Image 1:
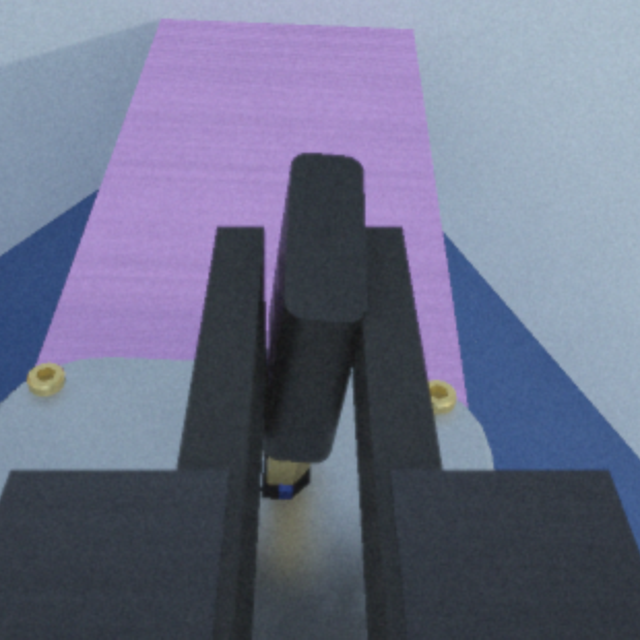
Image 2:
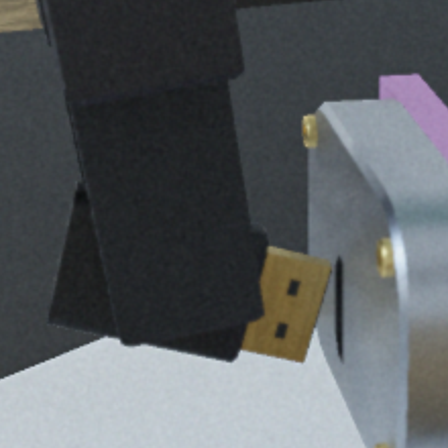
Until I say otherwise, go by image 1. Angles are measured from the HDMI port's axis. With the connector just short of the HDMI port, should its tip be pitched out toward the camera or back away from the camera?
Out toward the camera

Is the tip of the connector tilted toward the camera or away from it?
away

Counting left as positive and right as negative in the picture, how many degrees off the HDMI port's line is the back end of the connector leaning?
-4°
